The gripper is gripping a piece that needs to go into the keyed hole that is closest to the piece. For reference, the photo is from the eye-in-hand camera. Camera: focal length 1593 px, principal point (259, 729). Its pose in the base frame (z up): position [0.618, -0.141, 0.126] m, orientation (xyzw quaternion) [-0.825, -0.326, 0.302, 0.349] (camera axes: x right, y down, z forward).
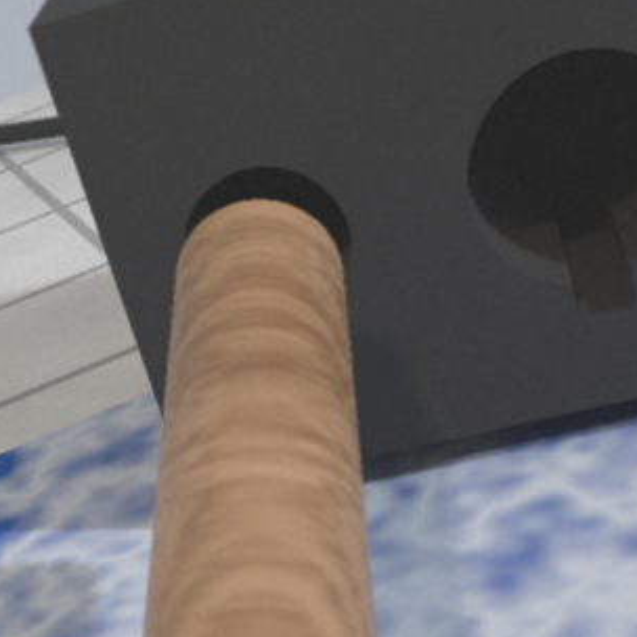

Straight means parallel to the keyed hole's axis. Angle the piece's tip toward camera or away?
away

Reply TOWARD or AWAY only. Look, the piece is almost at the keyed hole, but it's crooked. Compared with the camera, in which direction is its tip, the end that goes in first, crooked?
TOWARD

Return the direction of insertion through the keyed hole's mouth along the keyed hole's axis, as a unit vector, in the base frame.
[-0.74, 0.67, 0.00]
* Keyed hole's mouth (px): (267, 252)

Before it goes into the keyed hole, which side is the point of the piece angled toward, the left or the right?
It's angled toward the left.
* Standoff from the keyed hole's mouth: 24.7 mm

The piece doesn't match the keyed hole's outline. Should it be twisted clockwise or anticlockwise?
anticlockwise

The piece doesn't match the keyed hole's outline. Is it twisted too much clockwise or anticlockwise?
clockwise

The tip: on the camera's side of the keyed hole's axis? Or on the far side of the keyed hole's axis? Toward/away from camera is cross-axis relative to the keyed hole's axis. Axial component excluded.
Camera's side

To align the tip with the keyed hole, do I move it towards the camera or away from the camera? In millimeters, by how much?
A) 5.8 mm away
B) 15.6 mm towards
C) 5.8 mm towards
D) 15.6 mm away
A
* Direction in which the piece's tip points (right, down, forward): [0.00, -0.65, 0.76]

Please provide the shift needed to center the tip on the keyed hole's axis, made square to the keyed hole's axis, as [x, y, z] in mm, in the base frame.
[-1.2, -1.3, -5.6]

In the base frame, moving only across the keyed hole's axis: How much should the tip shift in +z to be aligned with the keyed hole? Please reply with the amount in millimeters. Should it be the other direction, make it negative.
-5.6
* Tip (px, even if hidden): (259, 278)
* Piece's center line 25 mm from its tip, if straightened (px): (248, 355)
